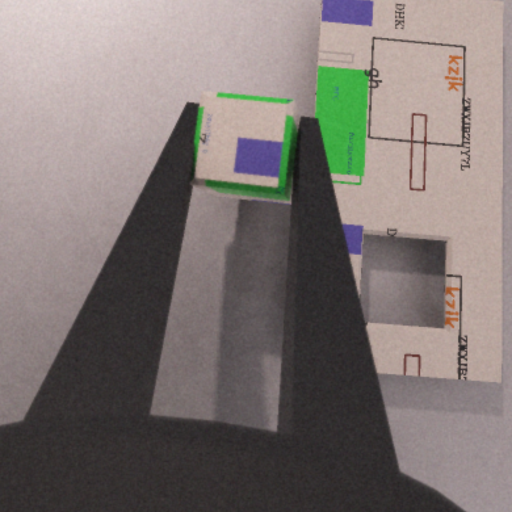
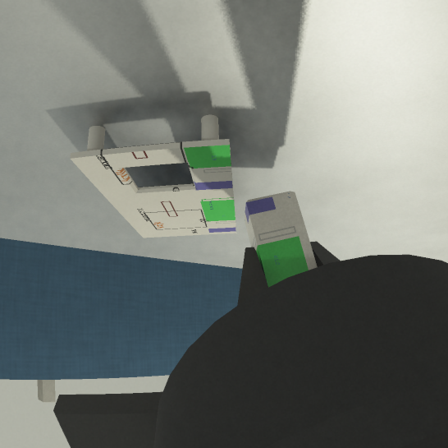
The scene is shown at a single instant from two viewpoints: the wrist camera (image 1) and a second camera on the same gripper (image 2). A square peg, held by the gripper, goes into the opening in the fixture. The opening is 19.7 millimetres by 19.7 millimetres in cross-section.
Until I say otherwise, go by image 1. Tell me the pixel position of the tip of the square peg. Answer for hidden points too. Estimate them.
(260, 162)

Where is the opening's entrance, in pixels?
(404, 280)

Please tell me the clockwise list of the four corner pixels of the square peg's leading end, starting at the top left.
(232, 126), (297, 133), (289, 199), (223, 192)

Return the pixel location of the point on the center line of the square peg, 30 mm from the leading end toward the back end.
(244, 144)

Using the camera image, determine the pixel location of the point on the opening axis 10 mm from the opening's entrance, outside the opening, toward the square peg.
(418, 282)

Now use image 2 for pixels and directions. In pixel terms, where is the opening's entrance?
(160, 179)

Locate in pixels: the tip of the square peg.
(267, 203)

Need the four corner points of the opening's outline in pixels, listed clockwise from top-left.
(122, 169), (186, 164), (194, 188), (137, 192)

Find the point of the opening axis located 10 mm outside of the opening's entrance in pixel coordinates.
(159, 208)

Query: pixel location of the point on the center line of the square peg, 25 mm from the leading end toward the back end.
(285, 268)

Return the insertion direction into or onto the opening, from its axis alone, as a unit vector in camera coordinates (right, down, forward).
[-0.04, -0.97, 0.23]

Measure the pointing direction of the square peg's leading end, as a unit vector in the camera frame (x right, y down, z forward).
[-0.23, -0.94, 0.27]

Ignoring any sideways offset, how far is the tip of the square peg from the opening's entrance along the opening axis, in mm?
2 mm

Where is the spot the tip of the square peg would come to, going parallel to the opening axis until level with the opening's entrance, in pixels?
(267, 198)

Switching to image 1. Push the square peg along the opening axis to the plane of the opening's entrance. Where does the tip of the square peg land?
(259, 163)

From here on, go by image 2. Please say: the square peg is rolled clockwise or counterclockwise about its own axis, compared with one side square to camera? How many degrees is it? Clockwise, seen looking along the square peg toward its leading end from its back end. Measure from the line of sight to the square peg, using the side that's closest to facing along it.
clockwise, 11°

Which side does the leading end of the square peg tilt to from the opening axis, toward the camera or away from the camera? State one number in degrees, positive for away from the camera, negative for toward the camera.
+3

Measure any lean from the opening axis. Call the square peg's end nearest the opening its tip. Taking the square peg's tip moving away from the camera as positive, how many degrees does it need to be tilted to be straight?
-3°

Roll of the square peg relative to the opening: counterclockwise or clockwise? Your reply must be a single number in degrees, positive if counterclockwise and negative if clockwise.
-3

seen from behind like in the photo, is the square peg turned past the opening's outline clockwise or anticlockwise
clockwise

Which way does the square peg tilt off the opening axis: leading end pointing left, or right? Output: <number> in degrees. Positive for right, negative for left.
-11

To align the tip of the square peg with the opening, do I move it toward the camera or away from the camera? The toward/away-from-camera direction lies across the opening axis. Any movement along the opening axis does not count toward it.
toward

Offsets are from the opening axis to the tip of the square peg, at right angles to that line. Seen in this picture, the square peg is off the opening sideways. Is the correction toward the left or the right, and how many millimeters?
Toward the left, 36 mm

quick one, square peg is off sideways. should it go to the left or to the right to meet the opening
to the left

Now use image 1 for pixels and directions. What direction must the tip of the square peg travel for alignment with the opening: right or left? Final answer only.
right

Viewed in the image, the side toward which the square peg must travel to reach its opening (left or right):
Right

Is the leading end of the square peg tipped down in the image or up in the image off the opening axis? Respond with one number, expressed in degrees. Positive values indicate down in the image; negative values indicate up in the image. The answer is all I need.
-1
